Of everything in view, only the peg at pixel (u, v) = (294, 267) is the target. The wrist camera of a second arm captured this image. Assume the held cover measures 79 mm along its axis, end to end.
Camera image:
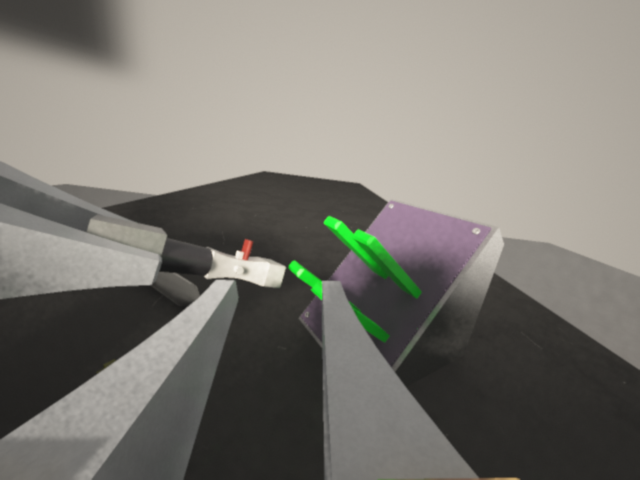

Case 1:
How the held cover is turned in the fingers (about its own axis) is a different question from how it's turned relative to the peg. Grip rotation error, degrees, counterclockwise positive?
+11°
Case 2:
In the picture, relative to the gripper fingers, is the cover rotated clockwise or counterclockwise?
It's rotated counterclockwise.
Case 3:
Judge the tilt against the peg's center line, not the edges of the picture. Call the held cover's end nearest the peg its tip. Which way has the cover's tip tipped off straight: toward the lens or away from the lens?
Toward the lens, by 2°.
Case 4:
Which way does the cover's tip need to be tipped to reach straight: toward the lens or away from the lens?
Away from the lens, by 2°.
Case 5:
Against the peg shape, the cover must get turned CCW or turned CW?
CW
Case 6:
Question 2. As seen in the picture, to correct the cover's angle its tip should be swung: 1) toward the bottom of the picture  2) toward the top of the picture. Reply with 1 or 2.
1
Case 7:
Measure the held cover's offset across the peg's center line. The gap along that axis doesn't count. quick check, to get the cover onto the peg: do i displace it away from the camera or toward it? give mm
toward the camera, 8.2 mm
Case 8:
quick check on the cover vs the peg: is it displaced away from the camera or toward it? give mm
away from the camera, 8.2 mm
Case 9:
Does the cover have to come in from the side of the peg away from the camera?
Yes
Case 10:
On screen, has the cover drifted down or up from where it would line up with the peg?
Down
